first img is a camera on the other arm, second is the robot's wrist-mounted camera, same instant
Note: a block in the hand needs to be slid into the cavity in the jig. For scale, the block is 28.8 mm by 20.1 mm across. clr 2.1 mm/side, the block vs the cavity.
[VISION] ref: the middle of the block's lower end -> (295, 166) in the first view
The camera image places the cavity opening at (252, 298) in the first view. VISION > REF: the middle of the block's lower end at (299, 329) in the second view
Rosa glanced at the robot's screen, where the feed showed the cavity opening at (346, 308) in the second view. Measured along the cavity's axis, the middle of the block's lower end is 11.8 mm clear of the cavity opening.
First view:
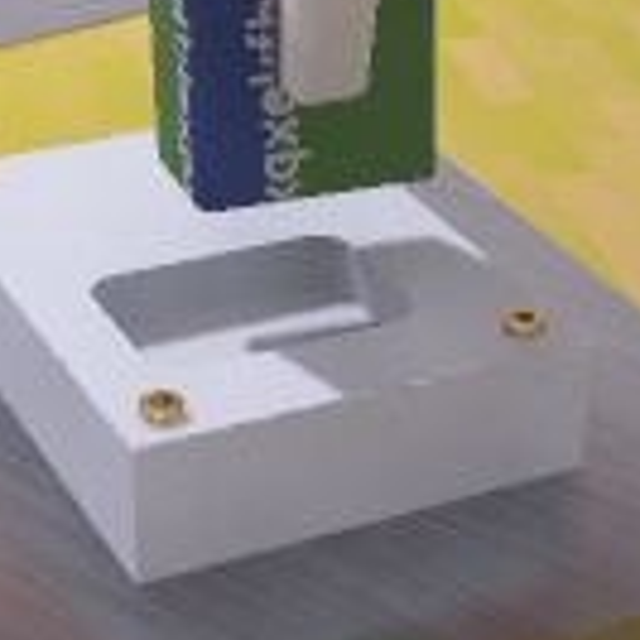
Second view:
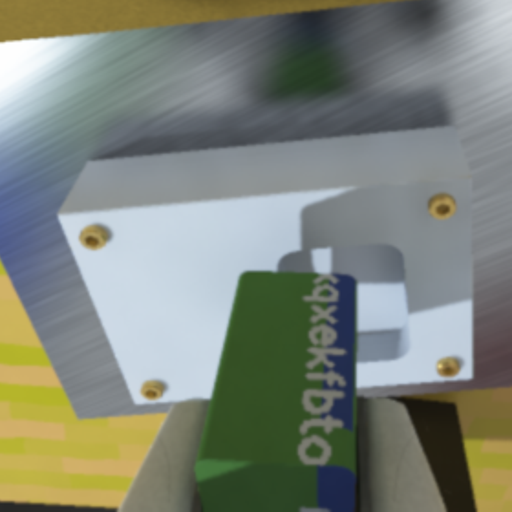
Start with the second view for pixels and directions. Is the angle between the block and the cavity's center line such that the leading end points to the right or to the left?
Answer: right

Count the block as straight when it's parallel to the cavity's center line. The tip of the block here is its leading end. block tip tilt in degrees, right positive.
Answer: 3.0

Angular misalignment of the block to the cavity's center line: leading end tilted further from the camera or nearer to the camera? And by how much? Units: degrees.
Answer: nearer, 0.9 degrees

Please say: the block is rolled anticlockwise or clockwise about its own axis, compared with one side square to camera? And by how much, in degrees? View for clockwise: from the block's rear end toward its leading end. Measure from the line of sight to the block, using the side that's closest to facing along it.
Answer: anticlockwise, 5.5 degrees

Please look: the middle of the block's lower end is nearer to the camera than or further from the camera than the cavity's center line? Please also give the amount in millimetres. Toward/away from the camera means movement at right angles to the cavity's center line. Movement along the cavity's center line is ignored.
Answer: nearer, 8 mm

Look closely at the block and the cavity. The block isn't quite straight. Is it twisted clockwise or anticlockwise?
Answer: clockwise

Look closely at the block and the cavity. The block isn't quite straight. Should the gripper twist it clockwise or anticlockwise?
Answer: anticlockwise

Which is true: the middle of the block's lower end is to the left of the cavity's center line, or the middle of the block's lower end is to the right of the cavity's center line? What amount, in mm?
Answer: left, 9 mm

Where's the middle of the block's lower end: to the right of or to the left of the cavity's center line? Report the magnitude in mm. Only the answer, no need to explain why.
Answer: left, 9 mm
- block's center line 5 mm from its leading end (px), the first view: (294, 125)
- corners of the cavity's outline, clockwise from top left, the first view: (79, 282), (334, 230), (428, 314), (158, 375)
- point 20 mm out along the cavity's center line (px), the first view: (251, 138)
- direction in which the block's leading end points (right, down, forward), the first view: [0.01, 0.91, 0.42]
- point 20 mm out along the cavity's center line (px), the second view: (349, 402)
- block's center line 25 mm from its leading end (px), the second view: (283, 478)
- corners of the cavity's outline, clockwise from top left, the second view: (273, 252), (402, 241), (411, 359), (297, 367)
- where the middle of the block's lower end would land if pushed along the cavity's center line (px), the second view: (302, 279)
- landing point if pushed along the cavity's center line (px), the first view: (295, 255)

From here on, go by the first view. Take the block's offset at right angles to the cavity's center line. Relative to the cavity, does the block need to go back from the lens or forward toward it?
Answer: Forward toward the lens, 11 mm.
